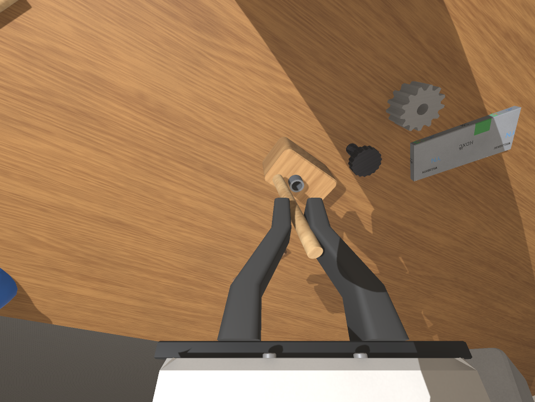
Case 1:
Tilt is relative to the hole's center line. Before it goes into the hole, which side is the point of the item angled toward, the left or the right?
It's angled toward the left.
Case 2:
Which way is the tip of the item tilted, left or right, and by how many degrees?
Left, 7 degrees
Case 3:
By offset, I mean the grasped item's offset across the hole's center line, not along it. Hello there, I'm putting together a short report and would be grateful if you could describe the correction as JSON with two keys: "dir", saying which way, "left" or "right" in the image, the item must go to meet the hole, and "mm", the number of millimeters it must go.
{"dir": "right", "mm": 12.6}
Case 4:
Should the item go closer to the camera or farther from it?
Farther
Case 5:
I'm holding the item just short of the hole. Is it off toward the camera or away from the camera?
It's off toward the camera.
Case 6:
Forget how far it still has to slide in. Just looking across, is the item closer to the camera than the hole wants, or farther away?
closer
